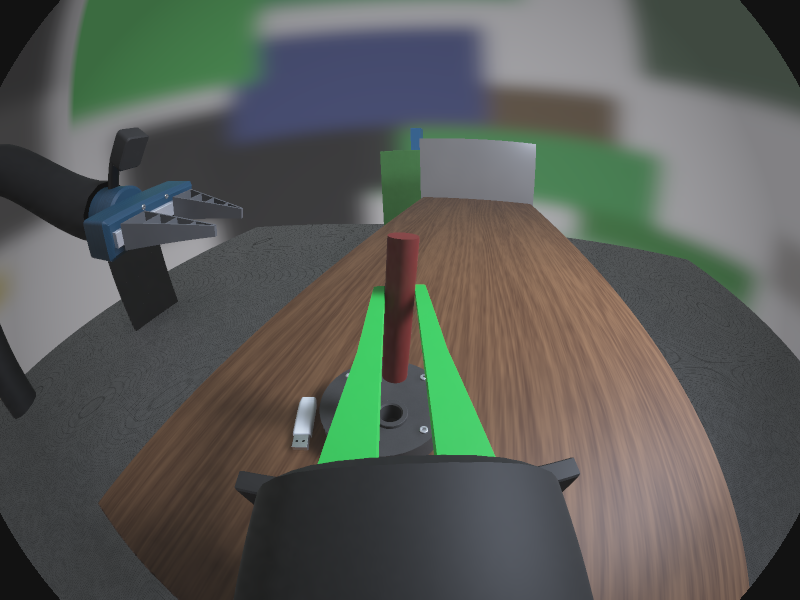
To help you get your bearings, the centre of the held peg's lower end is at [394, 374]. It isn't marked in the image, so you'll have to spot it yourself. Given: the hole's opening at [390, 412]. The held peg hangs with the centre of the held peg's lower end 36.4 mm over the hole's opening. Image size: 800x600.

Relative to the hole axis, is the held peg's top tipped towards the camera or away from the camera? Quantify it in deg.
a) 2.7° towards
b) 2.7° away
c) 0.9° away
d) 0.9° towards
b
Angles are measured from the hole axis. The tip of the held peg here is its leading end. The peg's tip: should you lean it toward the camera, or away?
away
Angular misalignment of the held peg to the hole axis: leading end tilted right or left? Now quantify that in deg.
5.6° left
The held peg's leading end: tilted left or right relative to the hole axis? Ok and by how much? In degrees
5.6° left
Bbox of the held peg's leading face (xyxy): [381, 367, 407, 383]
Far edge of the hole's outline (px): [389, 404]
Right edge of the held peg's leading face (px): [407, 374]
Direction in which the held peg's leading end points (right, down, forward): [-0.06, 0.90, 0.43]
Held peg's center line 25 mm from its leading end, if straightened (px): [392, 342]
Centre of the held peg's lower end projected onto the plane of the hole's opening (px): [397, 411]
